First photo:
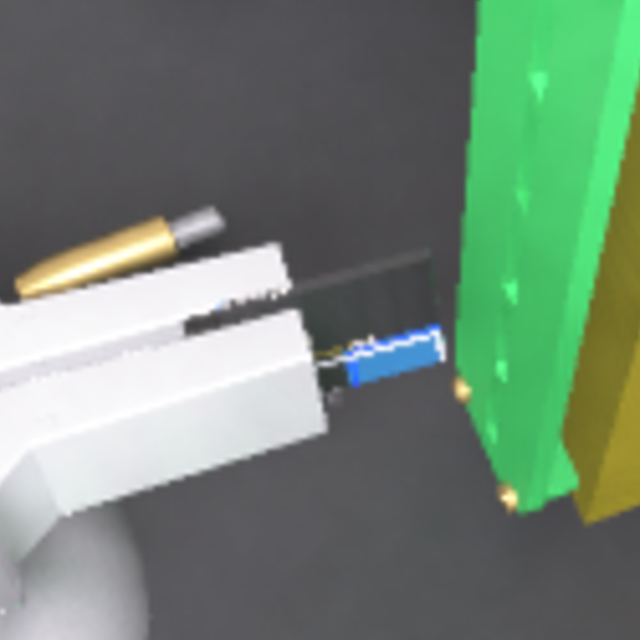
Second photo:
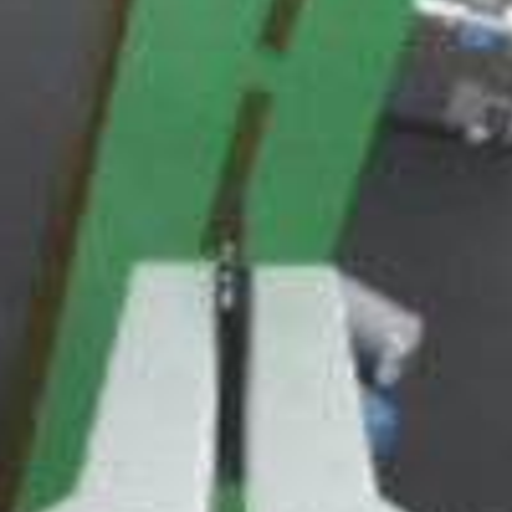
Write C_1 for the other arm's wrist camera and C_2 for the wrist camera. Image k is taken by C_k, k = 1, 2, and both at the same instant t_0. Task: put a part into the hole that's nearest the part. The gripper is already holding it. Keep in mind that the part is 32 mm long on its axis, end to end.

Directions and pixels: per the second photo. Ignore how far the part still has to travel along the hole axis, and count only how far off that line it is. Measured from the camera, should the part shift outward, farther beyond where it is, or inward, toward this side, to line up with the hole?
Inward

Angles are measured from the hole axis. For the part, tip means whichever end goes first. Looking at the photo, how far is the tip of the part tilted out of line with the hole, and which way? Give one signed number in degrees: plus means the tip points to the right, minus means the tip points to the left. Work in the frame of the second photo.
6°

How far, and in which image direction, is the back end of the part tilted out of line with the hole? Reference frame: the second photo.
6° to the left

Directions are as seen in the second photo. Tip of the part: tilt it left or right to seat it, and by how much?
Left by 6°

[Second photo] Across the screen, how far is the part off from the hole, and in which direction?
1.3 mm to the left

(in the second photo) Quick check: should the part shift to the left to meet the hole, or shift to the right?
It should shift to the right.

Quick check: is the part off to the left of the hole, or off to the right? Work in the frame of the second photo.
It's off to the left.

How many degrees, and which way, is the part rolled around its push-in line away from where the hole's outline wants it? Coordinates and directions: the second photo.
15° counterclockwise.
